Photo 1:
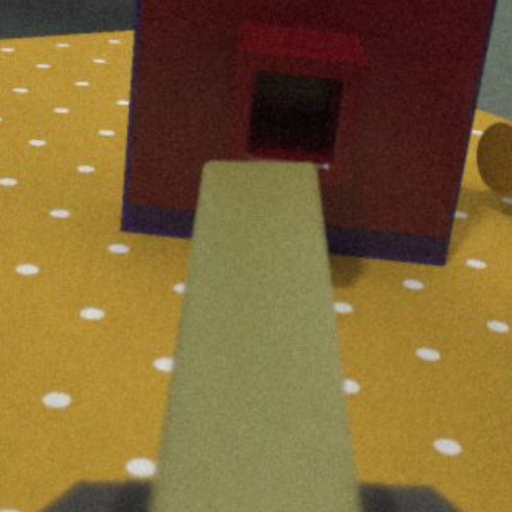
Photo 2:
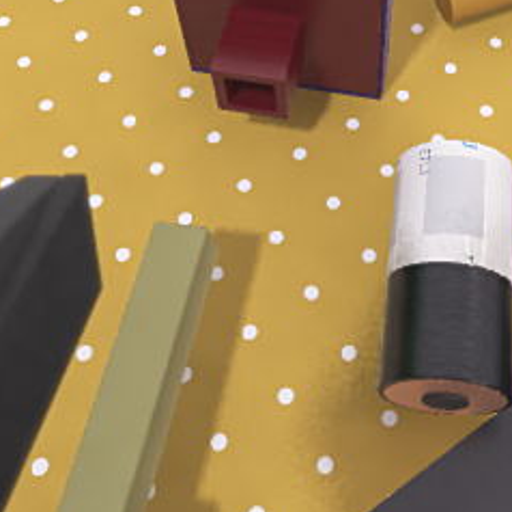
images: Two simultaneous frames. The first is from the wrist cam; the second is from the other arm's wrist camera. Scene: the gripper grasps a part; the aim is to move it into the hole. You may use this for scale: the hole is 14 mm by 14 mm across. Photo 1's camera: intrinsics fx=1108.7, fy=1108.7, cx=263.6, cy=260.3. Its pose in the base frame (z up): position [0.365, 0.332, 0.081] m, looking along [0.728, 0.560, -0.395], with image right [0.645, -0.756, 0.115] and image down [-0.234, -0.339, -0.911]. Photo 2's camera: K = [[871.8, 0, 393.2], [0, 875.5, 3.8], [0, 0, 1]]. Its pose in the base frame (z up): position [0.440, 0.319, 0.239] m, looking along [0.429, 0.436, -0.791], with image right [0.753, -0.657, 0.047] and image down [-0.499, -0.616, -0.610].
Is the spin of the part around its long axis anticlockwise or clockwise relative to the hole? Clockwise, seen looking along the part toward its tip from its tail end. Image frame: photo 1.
anticlockwise
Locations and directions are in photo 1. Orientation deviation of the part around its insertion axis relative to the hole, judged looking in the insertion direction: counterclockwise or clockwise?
counterclockwise
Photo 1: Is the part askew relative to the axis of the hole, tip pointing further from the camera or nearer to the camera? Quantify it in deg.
0°
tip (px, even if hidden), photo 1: [259, 213]
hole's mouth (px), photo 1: [294, 120]
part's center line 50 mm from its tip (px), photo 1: [256, 431]
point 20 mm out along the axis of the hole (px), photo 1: [298, 159]
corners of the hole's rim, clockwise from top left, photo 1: [255, 71], [345, 81], [332, 166], [246, 157]
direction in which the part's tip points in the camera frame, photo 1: [0.00, -0.40, 0.92]
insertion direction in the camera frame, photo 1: [0.00, -0.40, 0.92]
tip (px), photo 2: [187, 235]
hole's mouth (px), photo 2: [250, 95]
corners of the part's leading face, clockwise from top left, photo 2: [156, 220], [207, 227], [218, 248], [169, 242]
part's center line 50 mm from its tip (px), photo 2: [118, 457]
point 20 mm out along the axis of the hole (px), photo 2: [231, 160]
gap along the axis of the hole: 41.2 mm
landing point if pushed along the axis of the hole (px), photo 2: [231, 94]
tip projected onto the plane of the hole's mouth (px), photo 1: [260, 120]
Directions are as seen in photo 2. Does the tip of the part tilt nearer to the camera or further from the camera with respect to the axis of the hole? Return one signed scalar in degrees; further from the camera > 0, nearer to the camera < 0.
0
